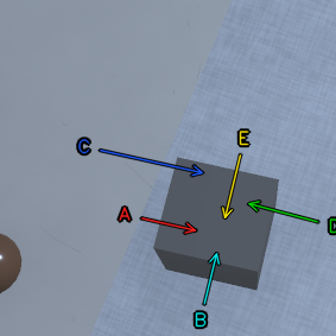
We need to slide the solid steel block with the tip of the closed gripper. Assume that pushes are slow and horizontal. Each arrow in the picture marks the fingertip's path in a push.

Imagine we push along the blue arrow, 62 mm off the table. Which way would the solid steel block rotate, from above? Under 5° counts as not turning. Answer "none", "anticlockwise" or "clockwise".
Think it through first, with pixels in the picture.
The push goes from [100, 150] to [202, 172].
In the picture, it goes mostly right.
The center of mass is at [219, 227]. Projected to the push's height, it's at [217, 217].
The push's line passes above the center of mass.
Pushing right, above the center of mass, turns it clockwise.
Answer: clockwise
